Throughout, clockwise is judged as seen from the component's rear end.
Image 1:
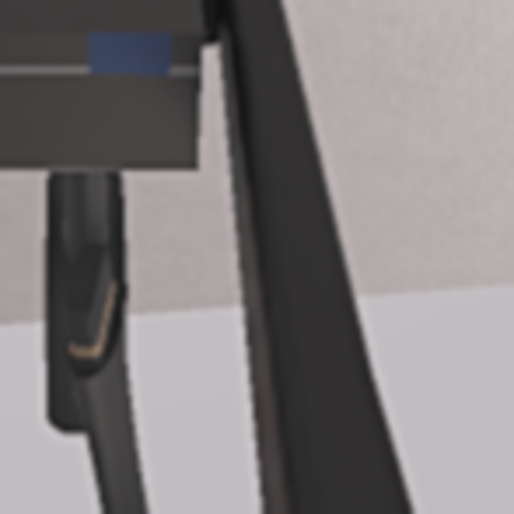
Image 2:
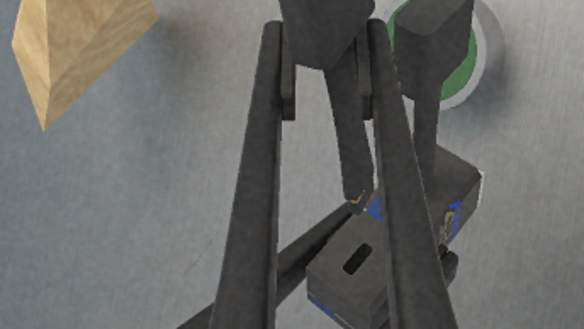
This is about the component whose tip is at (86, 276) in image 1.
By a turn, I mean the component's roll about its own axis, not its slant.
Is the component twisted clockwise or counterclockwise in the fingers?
clockwise
